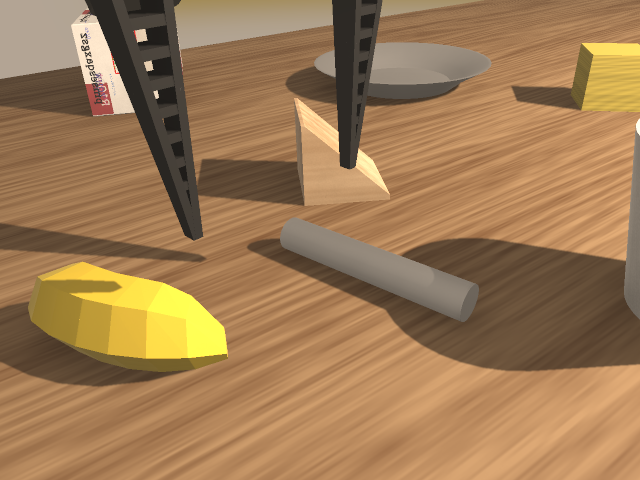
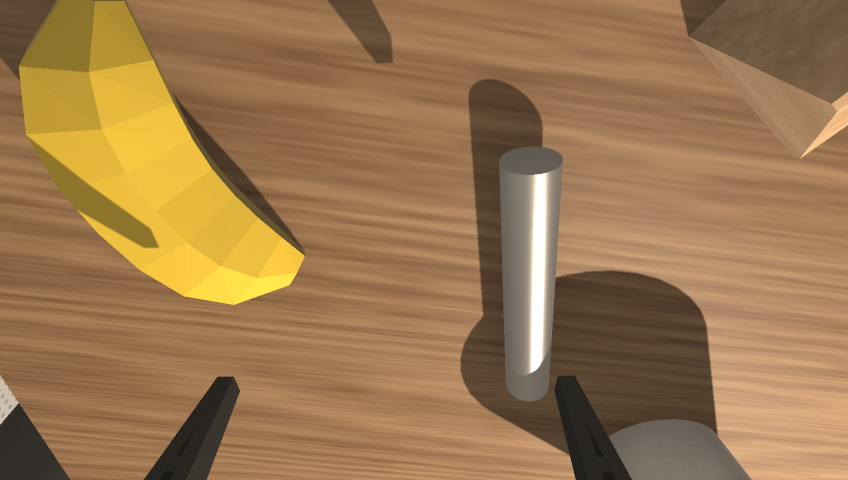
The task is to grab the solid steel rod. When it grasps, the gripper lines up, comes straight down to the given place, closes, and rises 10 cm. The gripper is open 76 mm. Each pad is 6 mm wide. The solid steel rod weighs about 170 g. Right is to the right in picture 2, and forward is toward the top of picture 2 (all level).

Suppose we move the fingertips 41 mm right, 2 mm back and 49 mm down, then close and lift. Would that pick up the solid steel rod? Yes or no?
Yes

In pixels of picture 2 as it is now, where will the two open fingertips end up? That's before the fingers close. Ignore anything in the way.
(414, 262) and (646, 260)
